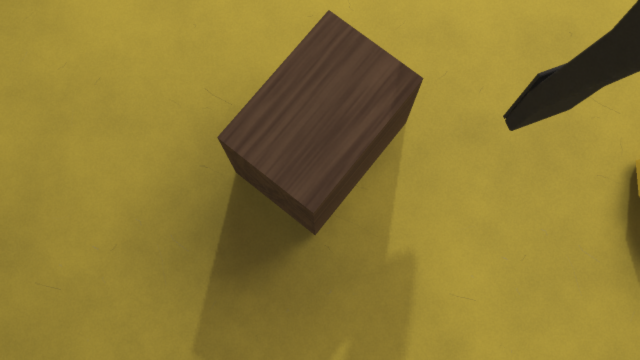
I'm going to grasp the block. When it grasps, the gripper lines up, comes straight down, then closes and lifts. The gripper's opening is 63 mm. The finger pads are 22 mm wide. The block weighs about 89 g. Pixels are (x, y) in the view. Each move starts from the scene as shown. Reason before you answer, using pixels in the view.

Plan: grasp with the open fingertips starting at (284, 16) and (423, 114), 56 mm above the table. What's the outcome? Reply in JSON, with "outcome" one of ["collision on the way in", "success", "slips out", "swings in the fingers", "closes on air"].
Way in: clear.
Between the pads: nothing. They close 5 mm short of it.
Answer: {"outcome": "closes on air"}

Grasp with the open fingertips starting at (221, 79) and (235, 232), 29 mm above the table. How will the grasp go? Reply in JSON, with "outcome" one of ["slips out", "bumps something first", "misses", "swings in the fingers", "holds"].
Way in: clear.
The fingers overlap it by 22 mm from their tips.
They meet a corner or a slope.
That's too steep for friction to hold.
Answer: {"outcome": "slips out"}

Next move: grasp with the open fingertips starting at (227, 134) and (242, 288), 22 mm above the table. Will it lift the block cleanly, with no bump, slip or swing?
Way in: a finger hits the block at (245, 105).
Answer: No.

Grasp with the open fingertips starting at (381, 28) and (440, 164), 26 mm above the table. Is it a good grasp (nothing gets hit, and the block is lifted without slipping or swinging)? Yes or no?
Way in: clear.
The fingers overlap it by 25 mm from their tips.
They meet a corner or a slope.
That's too steep for friction to hold.
Answer: No

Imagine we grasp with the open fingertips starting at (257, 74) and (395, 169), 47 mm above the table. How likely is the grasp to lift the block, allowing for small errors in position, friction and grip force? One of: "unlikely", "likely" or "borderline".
Way in: clear.
The fingers overlap it by 4 mm from their tips.
Width at the pads: 44 mm
Once gripped, the pads press on it head-on.
Weight: about 89 g
Center of mass: (321, 129), 2 mm horizontally from the middle of where it's gripped
The pads can hold that.
Answer: likely

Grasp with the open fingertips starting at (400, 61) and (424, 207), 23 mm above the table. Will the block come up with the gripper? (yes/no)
Way in: clear.
The fingers overlap it by 28 mm from their tips.
They meet a corner or a slope.
That's too steep for friction to hold.
Answer: no

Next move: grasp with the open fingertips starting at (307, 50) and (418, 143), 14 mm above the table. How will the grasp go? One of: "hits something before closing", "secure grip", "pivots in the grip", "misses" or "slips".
Way in: clear.
The fingers overlap it by 37 mm from their tips.
Width at the pads: 44 mm
Once gripped, the pads press on it head-on.
Weight: about 89 g
Center of mass: (321, 129), 28 mm horizontally from the middle of where it's gripped
The pads can hold that.
Answer: secure grip

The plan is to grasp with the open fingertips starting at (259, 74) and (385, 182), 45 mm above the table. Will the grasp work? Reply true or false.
Way in: clear.
The fingers overlap it by 6 mm from their tips.
Width at the pads: 45 mm
Once gripped, the pads press on it head-on.
Weight: about 89 g
Center of mass: (321, 129), 4 mm horizontally from the middle of where it's gripped
The pads can hold that.
Answer: true
